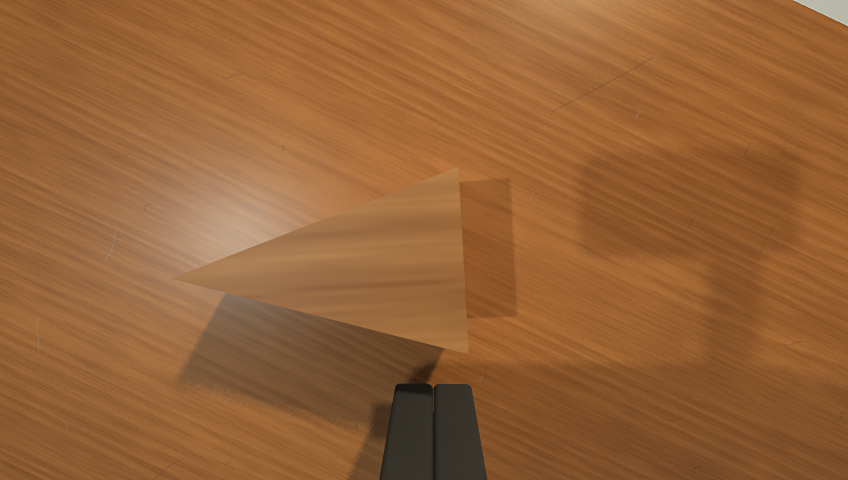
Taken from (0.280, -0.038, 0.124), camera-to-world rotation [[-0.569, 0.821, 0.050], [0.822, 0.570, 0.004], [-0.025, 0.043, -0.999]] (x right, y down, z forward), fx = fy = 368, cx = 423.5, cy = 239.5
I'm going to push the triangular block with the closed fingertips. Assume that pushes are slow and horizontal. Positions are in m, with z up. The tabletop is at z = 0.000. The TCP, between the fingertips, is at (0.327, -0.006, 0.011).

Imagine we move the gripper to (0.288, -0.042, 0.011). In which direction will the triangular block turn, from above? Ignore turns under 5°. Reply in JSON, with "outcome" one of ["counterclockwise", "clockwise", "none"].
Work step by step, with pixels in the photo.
The push goes from (433, 405) to (406, 238).
In the photo, it goes mostly up.
The center of mass is at (375, 260).
The push's line passes right of the center of mass.
Pushing up, right of the center of mass, turns it counterclockwise.
Answer: {"outcome": "counterclockwise"}

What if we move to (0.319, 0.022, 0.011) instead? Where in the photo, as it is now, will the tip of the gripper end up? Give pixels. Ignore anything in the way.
(519, 436)
